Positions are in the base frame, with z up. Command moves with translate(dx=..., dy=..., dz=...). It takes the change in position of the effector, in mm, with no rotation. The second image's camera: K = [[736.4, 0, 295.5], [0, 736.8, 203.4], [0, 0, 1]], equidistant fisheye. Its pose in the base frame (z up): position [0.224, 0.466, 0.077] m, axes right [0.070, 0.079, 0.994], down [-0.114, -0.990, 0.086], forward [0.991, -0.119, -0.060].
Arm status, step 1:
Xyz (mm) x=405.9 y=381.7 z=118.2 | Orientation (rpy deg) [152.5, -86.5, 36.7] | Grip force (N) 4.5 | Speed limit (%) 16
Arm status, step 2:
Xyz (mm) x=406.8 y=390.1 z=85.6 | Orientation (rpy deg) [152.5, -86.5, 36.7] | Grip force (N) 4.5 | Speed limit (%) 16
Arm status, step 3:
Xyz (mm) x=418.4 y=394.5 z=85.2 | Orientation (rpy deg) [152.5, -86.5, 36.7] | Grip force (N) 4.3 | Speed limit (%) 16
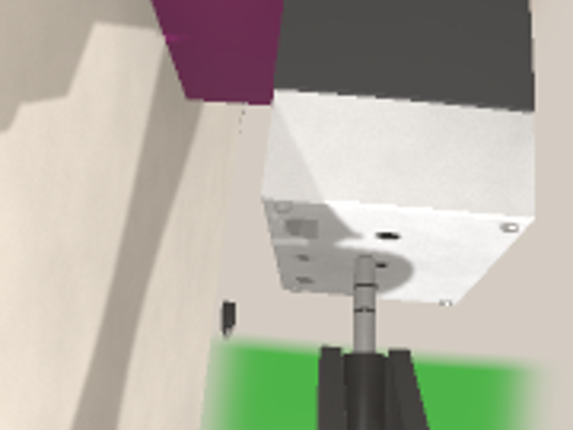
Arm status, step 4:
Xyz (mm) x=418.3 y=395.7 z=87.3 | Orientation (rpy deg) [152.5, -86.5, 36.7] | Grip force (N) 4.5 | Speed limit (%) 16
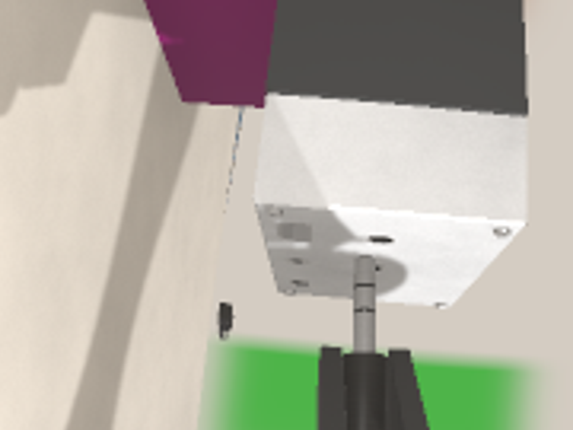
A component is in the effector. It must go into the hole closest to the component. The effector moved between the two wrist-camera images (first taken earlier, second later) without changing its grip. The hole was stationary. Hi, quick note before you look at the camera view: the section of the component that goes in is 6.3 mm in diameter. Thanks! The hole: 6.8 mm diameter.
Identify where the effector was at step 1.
x=405.9 y=381.7 z=118.2
